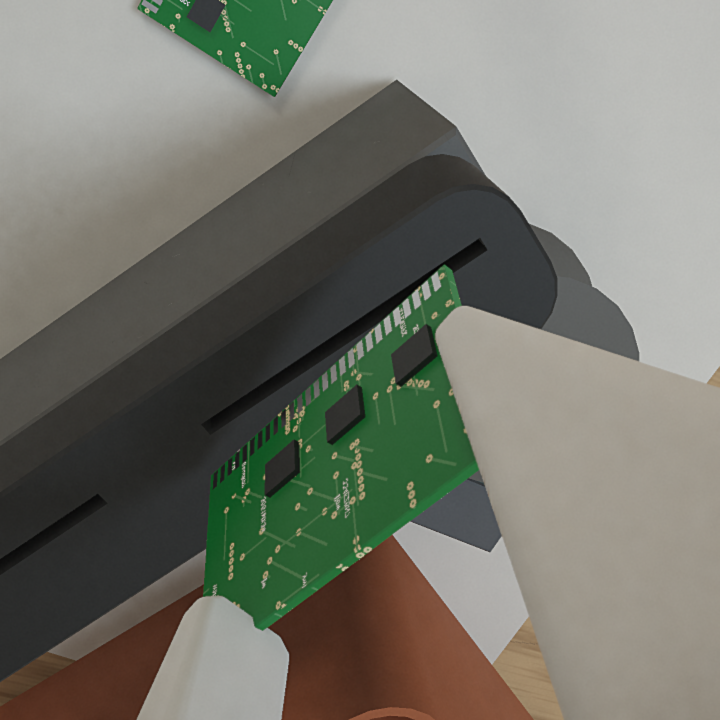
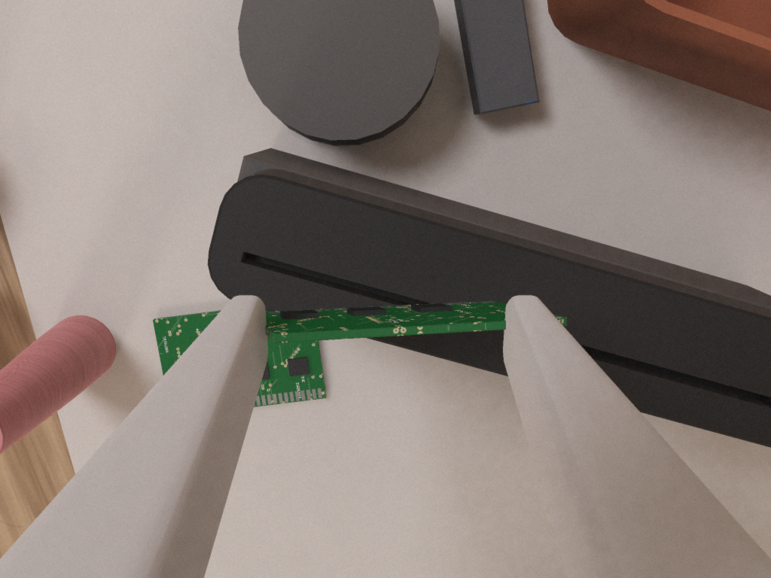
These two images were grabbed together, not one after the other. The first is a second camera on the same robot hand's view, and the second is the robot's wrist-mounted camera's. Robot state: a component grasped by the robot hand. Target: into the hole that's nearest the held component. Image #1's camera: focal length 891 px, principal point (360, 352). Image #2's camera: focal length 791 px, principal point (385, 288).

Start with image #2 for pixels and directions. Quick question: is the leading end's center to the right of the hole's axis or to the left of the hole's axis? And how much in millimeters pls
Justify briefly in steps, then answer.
Leading end at (377, 309), hole at (358, 288)
Gap along the axis ≈ 11.5 mm
Pushed straight in, it lands at (376, 298)
Its miss has a component of 18.4 px right
Scale that way ≈ 4.21 px/mm
Offset = 18.4 / 4.21 = 4.4 mm
Final answer: right, 4.4 mm

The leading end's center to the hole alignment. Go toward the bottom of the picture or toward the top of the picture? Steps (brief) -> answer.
Leading end at (377, 309), hole at (358, 288)
Gap along the axis ≈ 11.5 mm
Pushed straight in, it lands at (376, 298)
Its miss has a component of 9.7 px toward the bottom of the picture
Scale that way ≈ 4.11 px/mm
Offset = 9.7 / 4.11 = 2.4 mm
Final answer: up

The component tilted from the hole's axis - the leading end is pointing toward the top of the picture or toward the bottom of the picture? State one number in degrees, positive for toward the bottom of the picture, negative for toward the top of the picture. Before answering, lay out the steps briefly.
Leading end at (377, 309)
30 mm back along its center line: (418, 325)
If it were straight, that would be at (379, 347)
The difference has a component of 19.8 px toward the top of the picture
At about 5.16 px/mm, that's 19.8 / 5.16 = 3.8 mm
Its back end leans asin(3.8 / 30) = 7° that way, so its leading end points toward the bottom of the picture
Final answer: 7

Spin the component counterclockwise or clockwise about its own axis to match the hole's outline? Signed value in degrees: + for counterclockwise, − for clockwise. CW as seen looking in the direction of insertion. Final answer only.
-16

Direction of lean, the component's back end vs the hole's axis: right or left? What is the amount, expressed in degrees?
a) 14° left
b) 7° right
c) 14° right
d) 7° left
c

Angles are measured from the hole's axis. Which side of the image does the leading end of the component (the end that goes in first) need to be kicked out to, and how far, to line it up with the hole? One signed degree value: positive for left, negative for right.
-14°
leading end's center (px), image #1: (321, 380)
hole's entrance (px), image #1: (341, 338)
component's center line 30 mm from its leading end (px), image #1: (331, 534)
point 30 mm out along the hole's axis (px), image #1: (368, 426)
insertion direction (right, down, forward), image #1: [-0.14, -0.42, 0.90]
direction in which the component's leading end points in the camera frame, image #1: [-0.08, -0.64, 0.76]
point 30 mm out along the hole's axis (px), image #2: (356, 320)
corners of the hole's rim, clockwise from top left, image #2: (243, 251), (473, 315), (469, 325), (240, 262)
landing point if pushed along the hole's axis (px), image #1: (314, 350)
